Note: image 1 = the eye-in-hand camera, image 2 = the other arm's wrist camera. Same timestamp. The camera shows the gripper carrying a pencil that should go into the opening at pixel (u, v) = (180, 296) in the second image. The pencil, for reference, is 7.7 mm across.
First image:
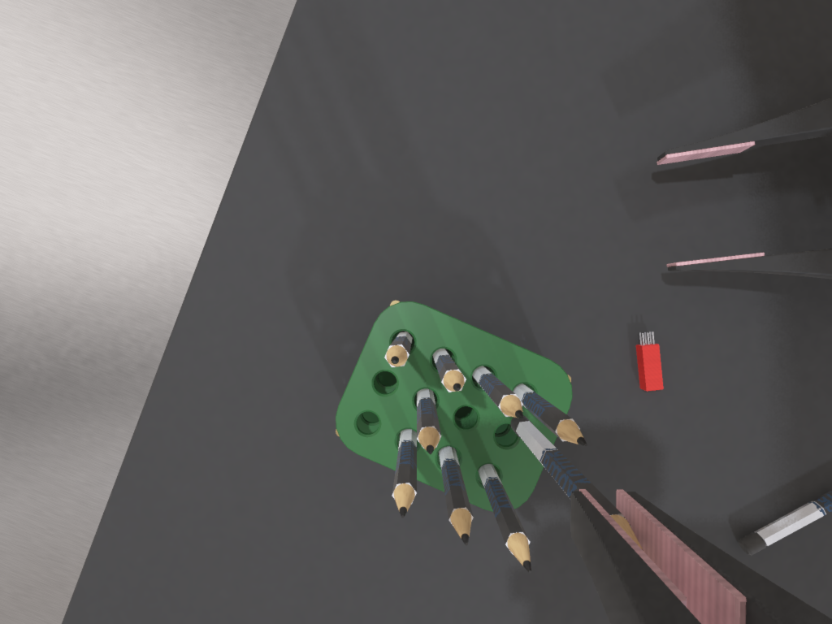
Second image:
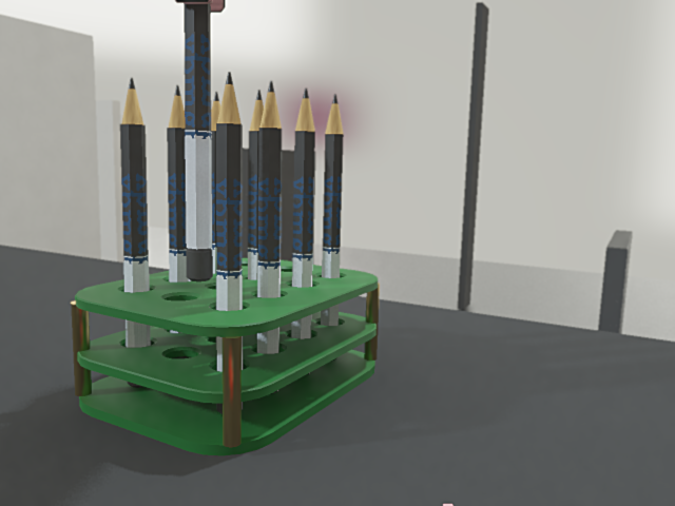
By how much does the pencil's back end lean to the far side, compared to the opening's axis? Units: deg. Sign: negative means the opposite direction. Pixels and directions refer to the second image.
0

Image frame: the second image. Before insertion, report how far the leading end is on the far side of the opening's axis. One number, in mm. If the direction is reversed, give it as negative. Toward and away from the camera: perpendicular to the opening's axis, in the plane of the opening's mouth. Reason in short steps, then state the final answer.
The second image: leading end at [199, 279], opening at [180, 296]
The first image: leading end at [519, 423], opening at [506, 436]
Let g be the gap along the axis, d the offset away from the second image's camera, and s the offset to the right in the second image
s ≈ 5.6 mm
In the second image it looks 4.8 mm out along the axis: 0.97 g + 0.23 d = 4.8
In the first image it looks 7.4 mm across the axis (right is positive): -0.97 d + 0.26 s = 7.4
Solving: g = 6.4 mm, d = -6.1 mm
Answer: -6.1
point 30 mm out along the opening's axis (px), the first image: [524, 461]
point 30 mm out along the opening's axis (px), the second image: [179, 198]
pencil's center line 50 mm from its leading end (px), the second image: [198, 107]
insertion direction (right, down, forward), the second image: [-0.03, 0.99, 0.16]
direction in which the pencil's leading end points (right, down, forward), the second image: [-0.03, 0.99, 0.16]
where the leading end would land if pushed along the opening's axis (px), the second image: [199, 300]
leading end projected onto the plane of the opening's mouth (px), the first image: [515, 419]
